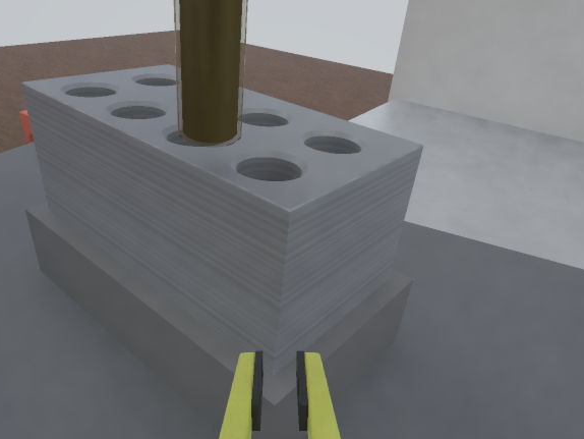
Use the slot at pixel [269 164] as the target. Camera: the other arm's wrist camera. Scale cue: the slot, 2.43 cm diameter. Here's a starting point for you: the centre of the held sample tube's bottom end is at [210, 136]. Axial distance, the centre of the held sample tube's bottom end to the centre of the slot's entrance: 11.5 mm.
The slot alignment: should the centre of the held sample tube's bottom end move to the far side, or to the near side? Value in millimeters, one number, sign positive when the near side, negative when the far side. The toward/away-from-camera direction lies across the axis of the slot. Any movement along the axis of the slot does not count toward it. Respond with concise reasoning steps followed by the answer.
Tip at [210, 136], slot at [269, 164]
Gap along the axis ≈ 11.5 mm
Pushed straight in, it lands at [210, 168]
Its miss has a component of 6.8 px to the near side
Scale that way ≈ 1.12 px/mm
Offset = 6.8 / 1.12 = 6.1 mm
So: -6.1
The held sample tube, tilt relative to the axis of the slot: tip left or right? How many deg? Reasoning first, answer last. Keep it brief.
Tip at [210, 136]
30 mm back along its center line: [210, 39]
If it were straight, that would be at [209, 38]
The difference has a component of 1.2 px right
At about 3.41 px/mm, that's 1.2 / 3.41 = 0.4 mm
Its tail end leans asin(0.4 / 30) = 1° that way, so its tip points left
So: left, 1 deg
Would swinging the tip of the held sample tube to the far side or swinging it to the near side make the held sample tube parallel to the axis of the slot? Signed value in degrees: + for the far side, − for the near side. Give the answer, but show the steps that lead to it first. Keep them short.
Tip at [210, 136]
30 mm back along its center line: [210, 39]
If it were straight, that would be at [209, 38]
The difference has a component of 0.4 px to the near side
At about 0.59 px/mm, that's 0.4 / 0.59 = 0.7 mm
Its tail end leans asin(0.7 / 30) = 1° that way, so its tip points to the far side
So: -1
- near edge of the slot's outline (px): [271, 178]
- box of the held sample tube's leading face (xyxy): [181, 126, 238, 147]
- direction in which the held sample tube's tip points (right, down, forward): [-0.09, 0.83, 0.56]
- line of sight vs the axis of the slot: 67 deg
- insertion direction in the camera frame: [-0.08, 0.84, 0.54]
